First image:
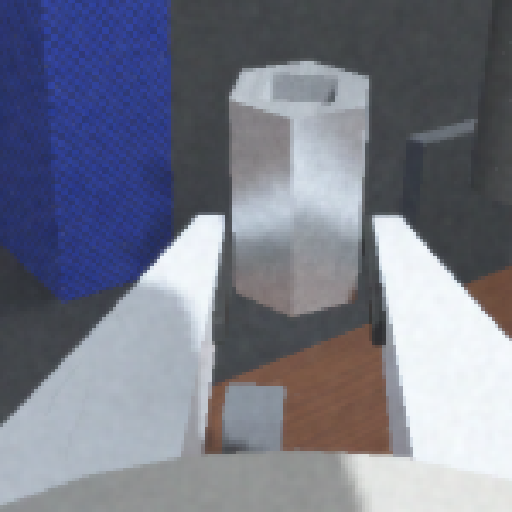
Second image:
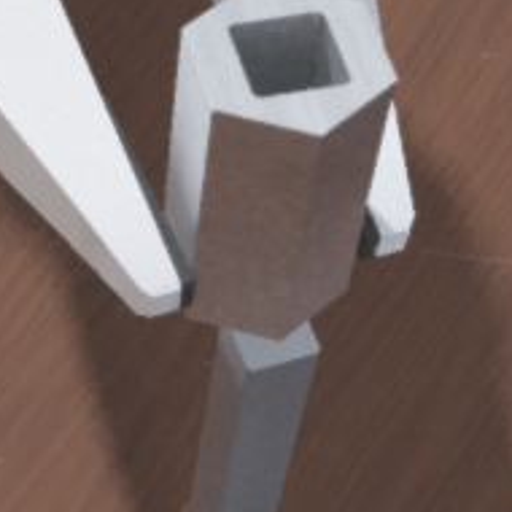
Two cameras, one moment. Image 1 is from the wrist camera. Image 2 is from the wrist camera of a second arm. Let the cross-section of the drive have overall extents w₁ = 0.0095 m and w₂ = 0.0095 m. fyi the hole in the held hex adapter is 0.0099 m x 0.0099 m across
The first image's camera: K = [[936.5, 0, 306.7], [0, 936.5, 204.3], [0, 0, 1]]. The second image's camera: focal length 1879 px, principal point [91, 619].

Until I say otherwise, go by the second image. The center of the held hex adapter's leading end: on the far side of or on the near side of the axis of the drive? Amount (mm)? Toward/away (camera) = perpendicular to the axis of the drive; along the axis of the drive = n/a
near side, 6.3 mm
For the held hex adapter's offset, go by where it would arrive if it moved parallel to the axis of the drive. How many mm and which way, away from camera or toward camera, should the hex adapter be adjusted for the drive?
6.3 mm away from the camera.
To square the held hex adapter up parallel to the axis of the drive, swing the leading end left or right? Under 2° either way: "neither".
neither
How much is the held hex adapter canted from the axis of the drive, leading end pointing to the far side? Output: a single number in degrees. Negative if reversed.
-5
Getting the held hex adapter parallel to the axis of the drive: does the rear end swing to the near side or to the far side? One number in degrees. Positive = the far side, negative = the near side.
-5
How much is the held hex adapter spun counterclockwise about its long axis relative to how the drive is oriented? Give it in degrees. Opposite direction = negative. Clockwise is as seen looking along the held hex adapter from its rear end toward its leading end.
-5
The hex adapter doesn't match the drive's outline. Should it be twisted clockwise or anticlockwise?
anticlockwise
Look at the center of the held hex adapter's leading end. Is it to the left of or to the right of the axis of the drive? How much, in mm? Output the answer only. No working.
left, 3.5 mm
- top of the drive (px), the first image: [254, 402]
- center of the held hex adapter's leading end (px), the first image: [299, 278]
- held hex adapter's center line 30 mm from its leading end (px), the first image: [300, 99]
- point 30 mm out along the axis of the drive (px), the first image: [259, 235]
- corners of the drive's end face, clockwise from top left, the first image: [227, 383], [284, 386], [282, 421], [222, 419]
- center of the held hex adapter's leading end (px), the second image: [252, 268]
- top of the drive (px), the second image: [271, 329]
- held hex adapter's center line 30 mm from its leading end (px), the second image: [286, 66]
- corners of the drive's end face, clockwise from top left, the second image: [221, 308], [293, 288], [321, 351], [248, 372]
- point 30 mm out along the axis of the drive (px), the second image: [304, 178]
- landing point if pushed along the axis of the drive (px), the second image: [233, 367]
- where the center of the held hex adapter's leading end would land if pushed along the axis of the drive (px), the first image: [293, 390]
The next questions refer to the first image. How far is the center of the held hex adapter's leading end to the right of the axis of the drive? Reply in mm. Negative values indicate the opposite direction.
+6.3
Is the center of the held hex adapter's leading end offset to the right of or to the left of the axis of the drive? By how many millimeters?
right, 6.3 mm
